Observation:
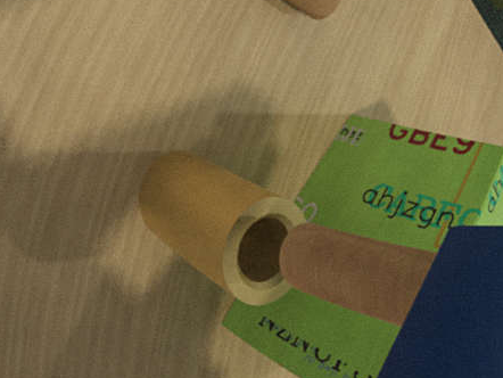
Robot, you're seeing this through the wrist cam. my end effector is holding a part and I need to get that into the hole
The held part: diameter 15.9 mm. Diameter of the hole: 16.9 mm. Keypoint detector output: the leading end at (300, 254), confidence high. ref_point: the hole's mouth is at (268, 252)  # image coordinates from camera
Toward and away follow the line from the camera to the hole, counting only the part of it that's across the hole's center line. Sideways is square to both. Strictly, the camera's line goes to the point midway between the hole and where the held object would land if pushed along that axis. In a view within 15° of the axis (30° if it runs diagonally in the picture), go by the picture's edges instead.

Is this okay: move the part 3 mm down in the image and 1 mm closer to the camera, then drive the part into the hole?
Not yet. Swing the part's rear end 5.0 degrees down in the image and 6.3 degrees farther from the camera, pivoting on its leading end. Then make that move, and guide it straight in.
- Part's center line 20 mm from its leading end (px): (366, 275)
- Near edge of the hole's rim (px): (246, 240)
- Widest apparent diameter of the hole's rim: 68 px
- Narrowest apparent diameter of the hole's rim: 49 px
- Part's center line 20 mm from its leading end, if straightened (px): (369, 286)
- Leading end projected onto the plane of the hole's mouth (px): (275, 241)
